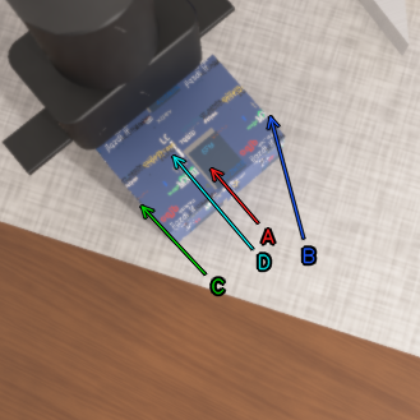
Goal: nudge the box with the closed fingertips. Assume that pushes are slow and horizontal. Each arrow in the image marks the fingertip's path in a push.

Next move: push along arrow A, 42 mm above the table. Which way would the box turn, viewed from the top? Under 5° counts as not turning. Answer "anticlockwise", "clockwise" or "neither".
neither
